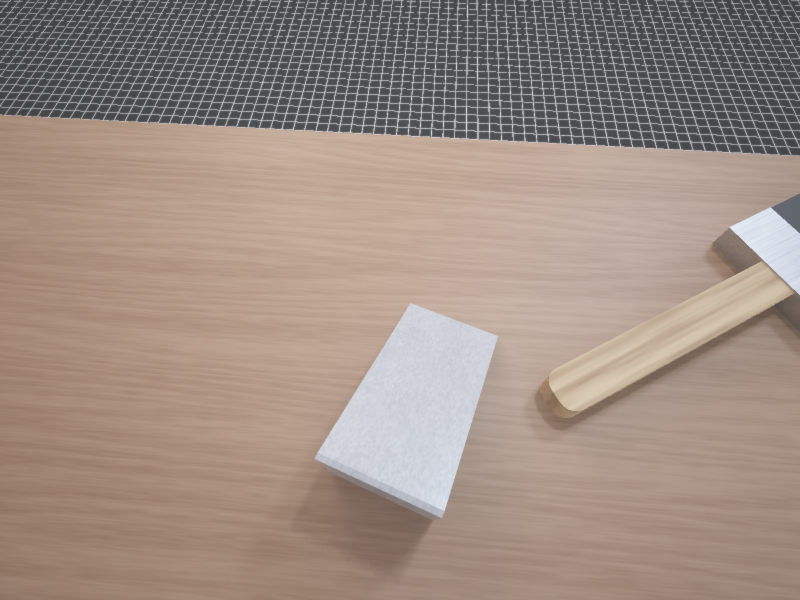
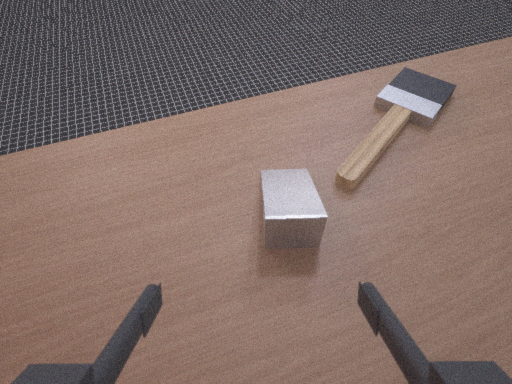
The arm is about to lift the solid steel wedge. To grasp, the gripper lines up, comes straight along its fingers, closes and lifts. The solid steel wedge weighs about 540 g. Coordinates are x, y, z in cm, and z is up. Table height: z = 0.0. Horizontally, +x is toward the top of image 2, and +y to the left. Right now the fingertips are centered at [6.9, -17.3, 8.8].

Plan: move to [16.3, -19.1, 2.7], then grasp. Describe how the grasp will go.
It's held firmly, and lifts cleanly.

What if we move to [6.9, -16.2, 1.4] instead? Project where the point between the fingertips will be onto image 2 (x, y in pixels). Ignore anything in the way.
[241, 342]

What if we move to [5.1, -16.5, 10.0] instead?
[236, 330]

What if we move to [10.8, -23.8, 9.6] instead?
[397, 204]

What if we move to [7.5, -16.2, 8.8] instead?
[233, 280]

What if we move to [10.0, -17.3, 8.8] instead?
[259, 230]

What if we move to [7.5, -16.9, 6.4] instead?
[250, 301]

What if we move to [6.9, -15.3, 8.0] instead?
[212, 300]

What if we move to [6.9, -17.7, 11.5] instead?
[270, 262]
